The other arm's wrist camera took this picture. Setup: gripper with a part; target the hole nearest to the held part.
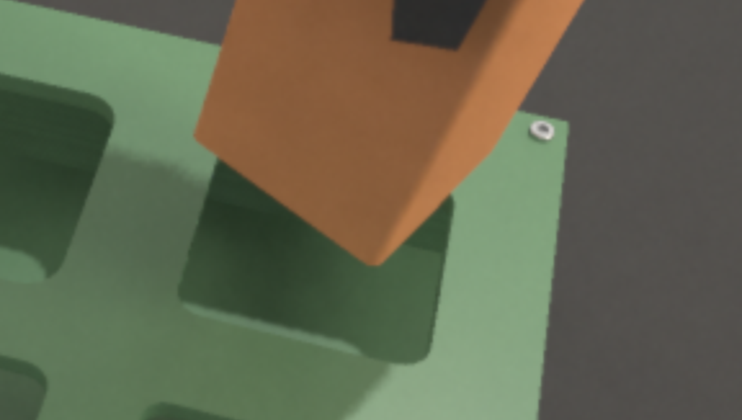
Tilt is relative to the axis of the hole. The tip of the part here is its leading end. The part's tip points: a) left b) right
a

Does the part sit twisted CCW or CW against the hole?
It sits twisted 25.1° CW.

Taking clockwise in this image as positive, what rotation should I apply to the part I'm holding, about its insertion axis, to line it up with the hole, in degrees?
-25.1°

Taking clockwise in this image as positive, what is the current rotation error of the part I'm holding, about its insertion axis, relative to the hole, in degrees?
+25.1°

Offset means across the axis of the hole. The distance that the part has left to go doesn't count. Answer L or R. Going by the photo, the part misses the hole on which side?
L

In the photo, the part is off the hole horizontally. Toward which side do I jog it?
The right side

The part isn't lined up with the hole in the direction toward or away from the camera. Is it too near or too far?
Too far

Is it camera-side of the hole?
No.
